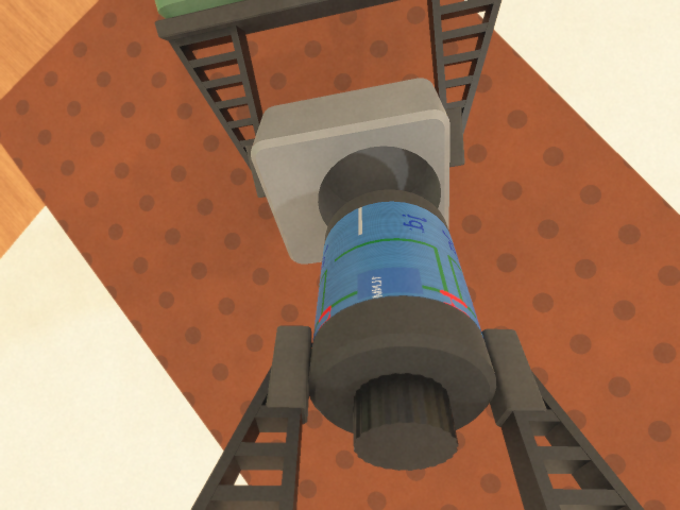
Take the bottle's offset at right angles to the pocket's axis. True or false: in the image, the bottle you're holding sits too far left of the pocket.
False

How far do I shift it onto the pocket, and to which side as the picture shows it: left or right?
1 mm to the left

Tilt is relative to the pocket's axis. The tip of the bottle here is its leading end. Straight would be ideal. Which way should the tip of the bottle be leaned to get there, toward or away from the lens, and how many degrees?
Toward the lens, 6°

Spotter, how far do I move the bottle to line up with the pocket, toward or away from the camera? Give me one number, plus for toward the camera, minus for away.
+10 mm
